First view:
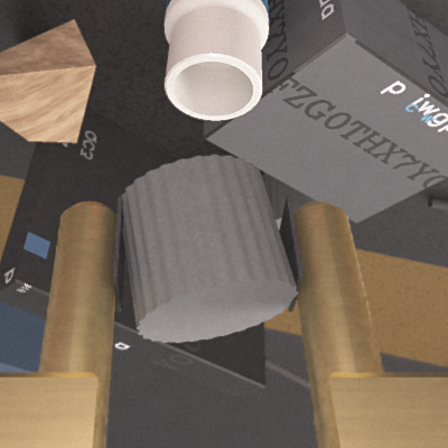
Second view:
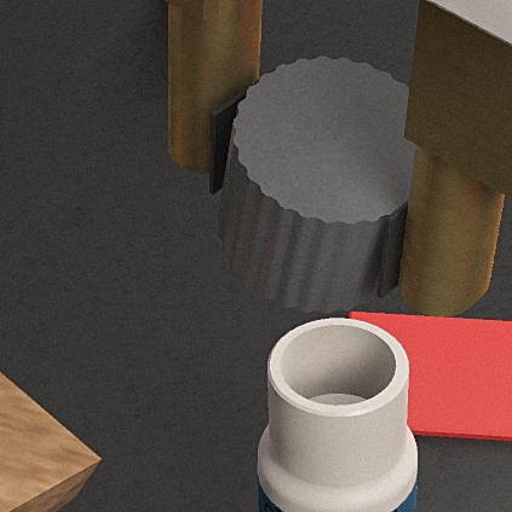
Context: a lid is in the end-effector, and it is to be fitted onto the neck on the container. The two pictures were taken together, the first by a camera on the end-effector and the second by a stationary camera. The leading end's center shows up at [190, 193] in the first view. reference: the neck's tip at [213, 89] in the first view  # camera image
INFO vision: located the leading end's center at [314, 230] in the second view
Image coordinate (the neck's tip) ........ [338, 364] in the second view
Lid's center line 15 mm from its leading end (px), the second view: [328, 170]
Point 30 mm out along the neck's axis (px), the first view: [207, 206]
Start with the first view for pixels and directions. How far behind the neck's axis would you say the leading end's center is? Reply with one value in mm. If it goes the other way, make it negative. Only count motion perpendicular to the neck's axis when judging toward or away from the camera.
1.6
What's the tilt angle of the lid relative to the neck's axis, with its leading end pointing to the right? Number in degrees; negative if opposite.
-16
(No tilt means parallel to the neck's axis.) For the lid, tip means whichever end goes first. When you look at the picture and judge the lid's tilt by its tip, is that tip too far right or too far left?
The tip is too far left.
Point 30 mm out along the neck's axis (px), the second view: [338, 216]
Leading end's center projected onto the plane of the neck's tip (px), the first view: [198, 93]
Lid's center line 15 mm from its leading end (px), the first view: [208, 269]
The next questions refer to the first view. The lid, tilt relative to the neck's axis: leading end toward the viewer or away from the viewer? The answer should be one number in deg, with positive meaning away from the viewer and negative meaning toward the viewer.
-7
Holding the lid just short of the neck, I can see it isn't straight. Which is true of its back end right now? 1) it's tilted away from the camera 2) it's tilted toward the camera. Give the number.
1
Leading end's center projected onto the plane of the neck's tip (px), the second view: [315, 360]
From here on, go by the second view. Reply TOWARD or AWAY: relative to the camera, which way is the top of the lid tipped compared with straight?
TOWARD
